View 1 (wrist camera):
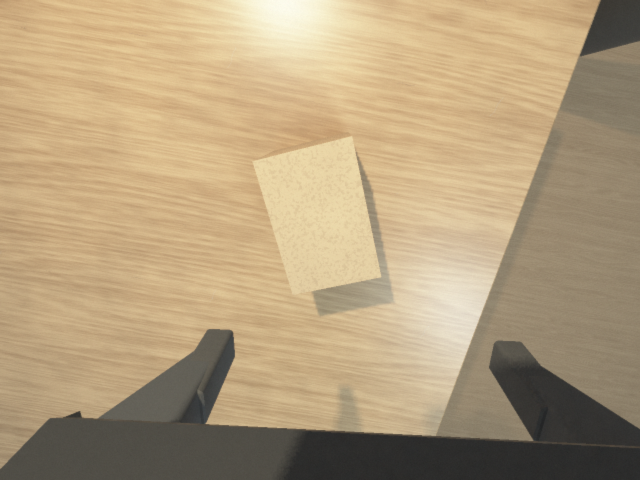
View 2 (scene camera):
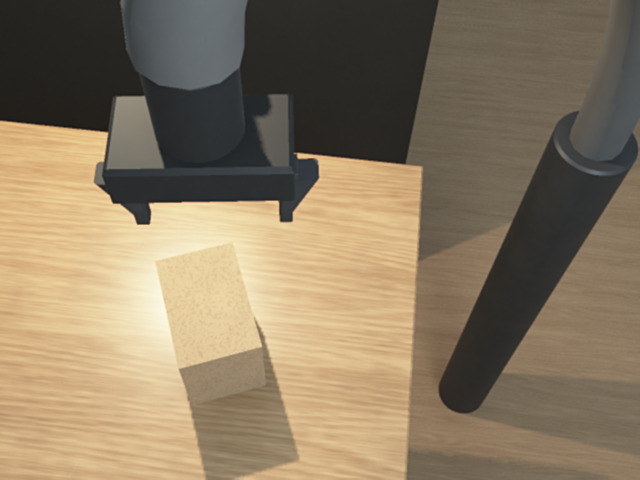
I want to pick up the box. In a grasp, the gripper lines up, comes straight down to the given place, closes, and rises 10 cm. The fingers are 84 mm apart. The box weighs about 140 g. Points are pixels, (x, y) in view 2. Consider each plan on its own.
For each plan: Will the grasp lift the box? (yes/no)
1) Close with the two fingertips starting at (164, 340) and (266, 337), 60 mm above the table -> yes
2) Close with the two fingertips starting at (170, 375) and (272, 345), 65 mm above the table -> yes
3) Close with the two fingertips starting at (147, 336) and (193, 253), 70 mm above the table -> no
